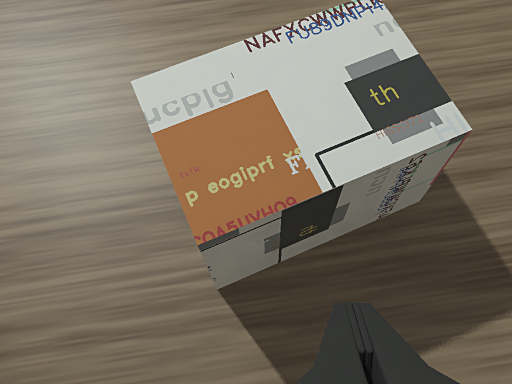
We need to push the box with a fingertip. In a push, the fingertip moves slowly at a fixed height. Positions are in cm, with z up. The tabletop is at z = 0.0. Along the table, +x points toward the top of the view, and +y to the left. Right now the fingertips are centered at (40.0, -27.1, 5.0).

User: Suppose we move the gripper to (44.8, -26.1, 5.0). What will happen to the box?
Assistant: It slides along with almost no turn.

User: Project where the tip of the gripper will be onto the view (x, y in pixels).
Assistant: (306, 165)

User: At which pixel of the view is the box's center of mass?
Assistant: (292, 148)

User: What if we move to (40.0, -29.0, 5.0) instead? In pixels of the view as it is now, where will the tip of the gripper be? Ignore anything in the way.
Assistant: (421, 322)

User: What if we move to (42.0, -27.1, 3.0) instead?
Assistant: (337, 268)
